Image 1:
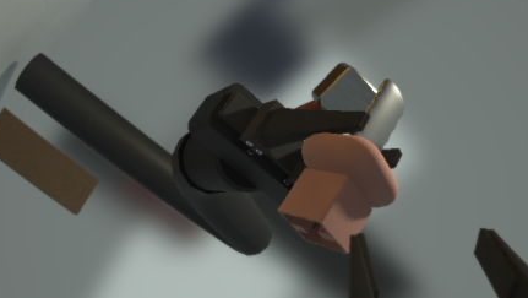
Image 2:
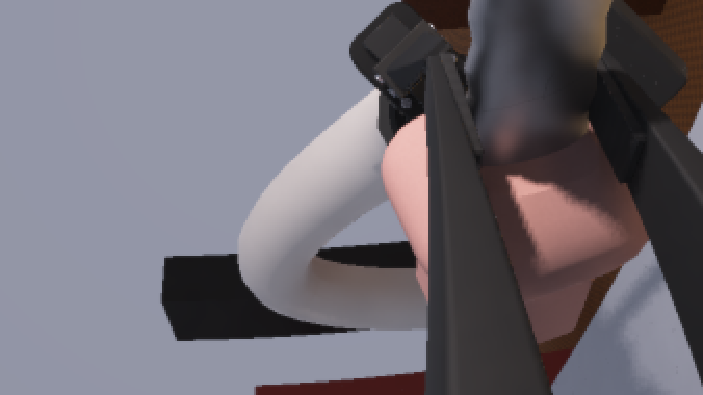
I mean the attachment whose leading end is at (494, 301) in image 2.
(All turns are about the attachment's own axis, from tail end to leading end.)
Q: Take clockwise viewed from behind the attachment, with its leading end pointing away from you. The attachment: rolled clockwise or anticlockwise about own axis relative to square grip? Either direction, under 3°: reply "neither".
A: anticlockwise
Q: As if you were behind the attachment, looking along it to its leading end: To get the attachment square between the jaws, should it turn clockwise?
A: yes
